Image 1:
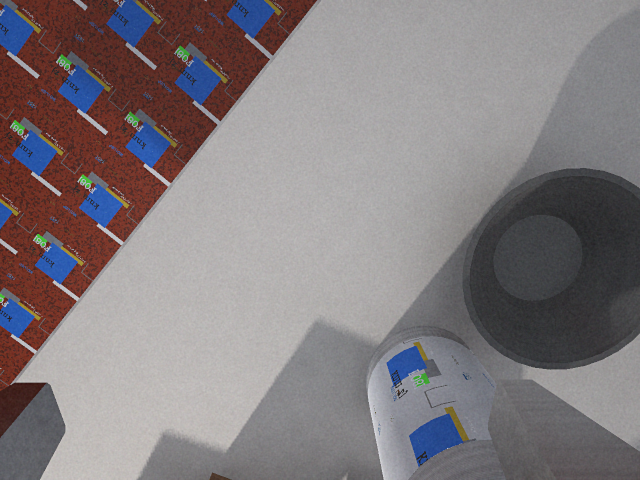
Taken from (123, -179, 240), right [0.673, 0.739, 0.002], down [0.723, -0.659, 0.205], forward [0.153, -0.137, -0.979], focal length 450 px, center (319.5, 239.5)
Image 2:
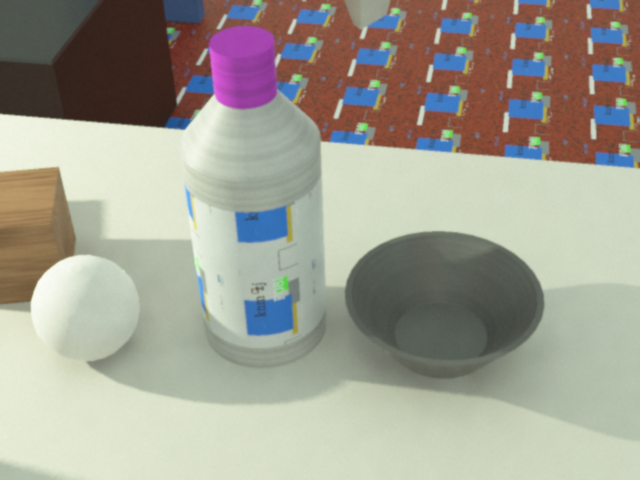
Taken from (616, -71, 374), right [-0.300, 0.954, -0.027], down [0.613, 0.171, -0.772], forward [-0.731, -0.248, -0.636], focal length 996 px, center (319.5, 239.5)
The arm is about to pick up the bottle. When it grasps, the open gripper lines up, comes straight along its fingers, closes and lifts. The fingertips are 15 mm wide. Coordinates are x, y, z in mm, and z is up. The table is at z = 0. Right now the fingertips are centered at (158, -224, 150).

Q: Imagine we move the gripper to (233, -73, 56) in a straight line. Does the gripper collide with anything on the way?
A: No.
